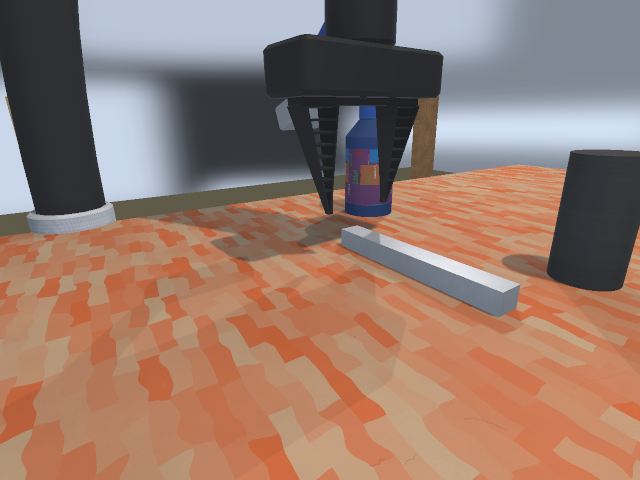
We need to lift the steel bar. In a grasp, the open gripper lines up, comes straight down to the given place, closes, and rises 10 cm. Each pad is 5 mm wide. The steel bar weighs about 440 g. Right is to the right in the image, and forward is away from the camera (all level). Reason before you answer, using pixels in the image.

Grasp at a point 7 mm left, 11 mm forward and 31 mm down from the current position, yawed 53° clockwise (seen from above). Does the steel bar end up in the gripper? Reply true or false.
Open fingertips: (318, 233) and (381, 237)
Their height above the table: 9 mm
Way in: clear.
The fingers overlap it by 8 mm from their tips.
They meet a corner or a slope.
That's too steep for friction to hold.
Answer: false
